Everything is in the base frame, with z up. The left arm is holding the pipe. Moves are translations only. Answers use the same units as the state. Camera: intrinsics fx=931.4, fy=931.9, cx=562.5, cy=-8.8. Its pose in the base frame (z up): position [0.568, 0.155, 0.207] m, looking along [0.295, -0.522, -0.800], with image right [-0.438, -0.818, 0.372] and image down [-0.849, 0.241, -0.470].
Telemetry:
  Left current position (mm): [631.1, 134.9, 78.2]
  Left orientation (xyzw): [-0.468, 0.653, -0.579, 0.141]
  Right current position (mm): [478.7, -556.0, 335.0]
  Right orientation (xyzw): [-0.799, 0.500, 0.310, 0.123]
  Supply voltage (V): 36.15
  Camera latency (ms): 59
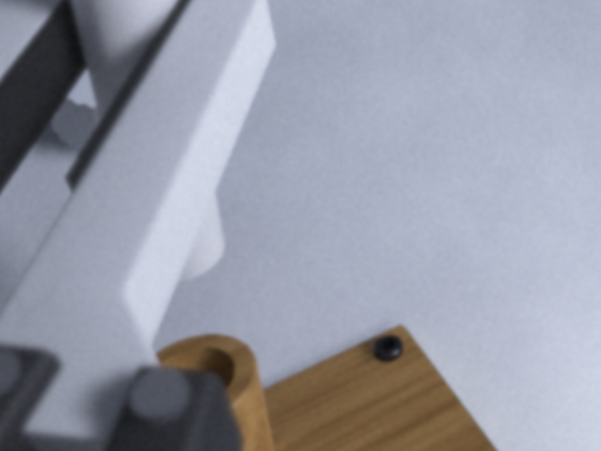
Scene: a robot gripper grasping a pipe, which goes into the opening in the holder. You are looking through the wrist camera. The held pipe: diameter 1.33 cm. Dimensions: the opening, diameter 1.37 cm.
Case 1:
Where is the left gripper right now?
[631.1, 134.9, 78.2]

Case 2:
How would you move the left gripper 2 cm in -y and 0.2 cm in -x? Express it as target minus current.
[-2.0, -20.0, 0.0]

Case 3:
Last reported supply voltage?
36.15 V
